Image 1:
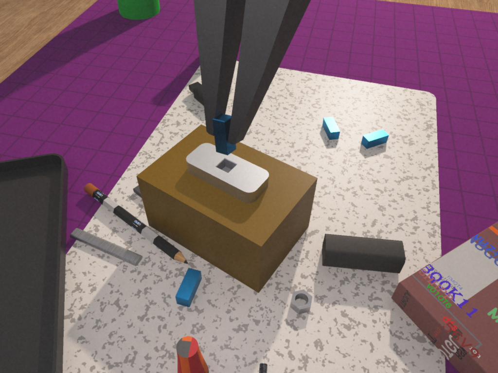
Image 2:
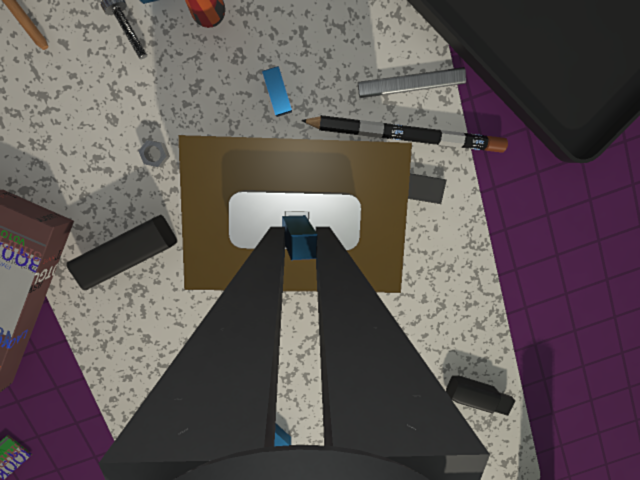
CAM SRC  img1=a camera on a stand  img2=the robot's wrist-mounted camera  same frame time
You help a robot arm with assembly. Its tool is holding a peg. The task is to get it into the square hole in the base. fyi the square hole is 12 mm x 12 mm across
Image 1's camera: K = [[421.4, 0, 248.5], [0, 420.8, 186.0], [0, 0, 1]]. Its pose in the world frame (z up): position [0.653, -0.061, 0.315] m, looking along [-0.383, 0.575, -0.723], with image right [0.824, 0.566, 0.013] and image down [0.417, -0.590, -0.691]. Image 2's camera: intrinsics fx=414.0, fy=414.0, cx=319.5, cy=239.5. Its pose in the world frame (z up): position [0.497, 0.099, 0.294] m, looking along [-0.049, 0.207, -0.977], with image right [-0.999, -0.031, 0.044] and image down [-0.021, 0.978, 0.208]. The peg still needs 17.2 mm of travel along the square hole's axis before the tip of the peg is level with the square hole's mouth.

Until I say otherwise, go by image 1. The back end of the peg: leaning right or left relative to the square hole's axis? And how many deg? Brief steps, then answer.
Tip at [226, 151]
20 mm back along its center line: [224, 128]
If it were straight, that would be at [225, 131]
The difference has a component of 1.5 px left
At about 1.33 px/mm, that's 1.5 / 1.33 = 1.1 mm
Its back end leans asin(1.1 / 20) = 3° that way, so its tip points right
Final answer: Left, 3°
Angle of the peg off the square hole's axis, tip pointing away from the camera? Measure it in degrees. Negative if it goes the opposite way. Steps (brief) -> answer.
Tip at [226, 151]
20 mm back along its center line: [224, 128]
If it were straight, that would be at [225, 131]
The difference has a component of 3.7 px farther from the camera
At about 0.83 px/mm, that's 3.7 / 0.83 = 4.5 mm
Its back end leans asin(4.5 / 20) = 13° that way, so its tip points closer to the camera
Final answer: -13
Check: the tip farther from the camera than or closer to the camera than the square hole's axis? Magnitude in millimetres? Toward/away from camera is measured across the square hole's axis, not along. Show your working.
Tip at [226, 151], square hole at [226, 165]
Gap along the axis ≈ 17.2 mm
Pushed straight in, it lands at [226, 166]
Its miss has a component of 1.7 px closer to the camera
Scale that way ≈ 0.84 px/mm
Offset = 1.7 / 0.84 = 2.0 mm
Final answer: Closer, 2.0 mm
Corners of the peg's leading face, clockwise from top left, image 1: [217, 152], [224, 146], [235, 149], [227, 155]
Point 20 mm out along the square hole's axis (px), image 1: [225, 146]
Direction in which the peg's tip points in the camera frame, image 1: [0.06, 0.83, 0.56]
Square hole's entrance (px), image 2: [296, 223]
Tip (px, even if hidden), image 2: [293, 226]
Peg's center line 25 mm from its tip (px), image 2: [302, 244]
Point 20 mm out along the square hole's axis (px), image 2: [296, 230]
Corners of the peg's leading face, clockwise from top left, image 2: [283, 216], [304, 216], [303, 235], [283, 236]
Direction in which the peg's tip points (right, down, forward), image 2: [-0.22, -0.34, 0.91]
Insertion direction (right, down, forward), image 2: [-0.04, -0.21, 0.98]
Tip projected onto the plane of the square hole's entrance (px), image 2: [294, 220]
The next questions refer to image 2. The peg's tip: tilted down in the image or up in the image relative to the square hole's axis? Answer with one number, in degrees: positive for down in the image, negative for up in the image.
-8
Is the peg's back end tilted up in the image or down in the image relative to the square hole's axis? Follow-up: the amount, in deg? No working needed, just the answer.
Down, 8°
